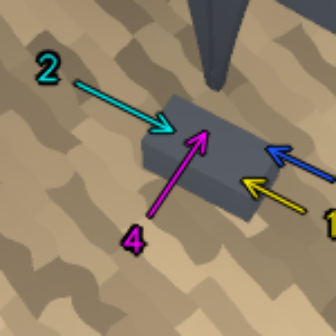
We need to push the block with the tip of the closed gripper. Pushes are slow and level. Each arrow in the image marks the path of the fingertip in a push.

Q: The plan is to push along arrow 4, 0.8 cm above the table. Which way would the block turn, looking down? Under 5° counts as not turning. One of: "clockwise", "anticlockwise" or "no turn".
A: clockwise
